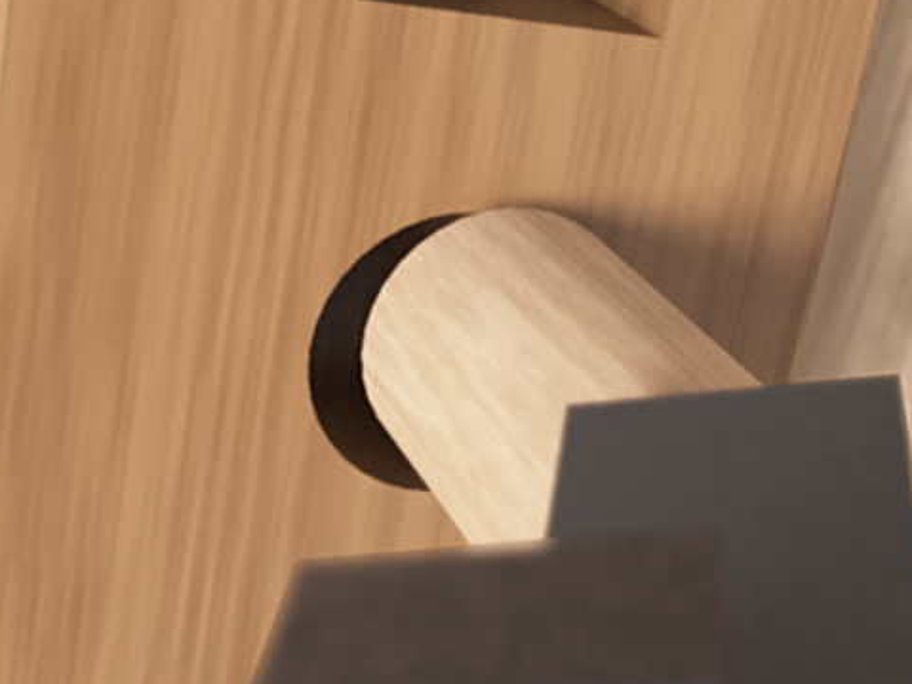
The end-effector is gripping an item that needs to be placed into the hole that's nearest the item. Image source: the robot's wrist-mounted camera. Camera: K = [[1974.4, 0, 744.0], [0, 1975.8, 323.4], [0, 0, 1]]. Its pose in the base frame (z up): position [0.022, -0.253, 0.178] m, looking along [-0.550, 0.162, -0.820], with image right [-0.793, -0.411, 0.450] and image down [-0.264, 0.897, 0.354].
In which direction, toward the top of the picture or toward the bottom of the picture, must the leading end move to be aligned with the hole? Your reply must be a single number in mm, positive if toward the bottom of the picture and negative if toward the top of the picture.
1.4

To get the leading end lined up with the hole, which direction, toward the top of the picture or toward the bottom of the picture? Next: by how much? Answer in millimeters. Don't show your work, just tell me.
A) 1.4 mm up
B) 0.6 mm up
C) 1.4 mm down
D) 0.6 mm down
C

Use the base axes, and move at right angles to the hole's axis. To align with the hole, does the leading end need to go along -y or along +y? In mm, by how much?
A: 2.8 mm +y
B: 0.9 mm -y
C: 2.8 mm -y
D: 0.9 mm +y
A

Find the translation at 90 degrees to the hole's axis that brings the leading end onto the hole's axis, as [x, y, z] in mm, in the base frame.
[2.4, 2.8, 0.0]

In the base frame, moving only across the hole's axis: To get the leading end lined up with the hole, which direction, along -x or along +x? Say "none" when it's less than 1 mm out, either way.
+x

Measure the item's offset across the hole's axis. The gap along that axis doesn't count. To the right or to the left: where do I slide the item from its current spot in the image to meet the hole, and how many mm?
To the left, 3.4 mm

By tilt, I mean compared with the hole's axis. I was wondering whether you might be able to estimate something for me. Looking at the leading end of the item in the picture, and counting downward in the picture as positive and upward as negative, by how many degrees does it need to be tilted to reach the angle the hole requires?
+2°

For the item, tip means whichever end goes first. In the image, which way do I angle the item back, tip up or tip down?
Tip down

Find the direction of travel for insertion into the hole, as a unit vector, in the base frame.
[0.00, 0.00, -1.00]
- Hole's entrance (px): (455, 355)
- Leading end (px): (499, 340)
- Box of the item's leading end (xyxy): [363, 208, 627, 466]
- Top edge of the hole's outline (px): (446, 213)
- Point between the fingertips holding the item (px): (761, 627)
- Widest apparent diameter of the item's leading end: 283 px
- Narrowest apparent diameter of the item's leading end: 238 px
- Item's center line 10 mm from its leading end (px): (543, 388)
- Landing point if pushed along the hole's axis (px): (492, 333)
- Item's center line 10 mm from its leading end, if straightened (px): (542, 384)
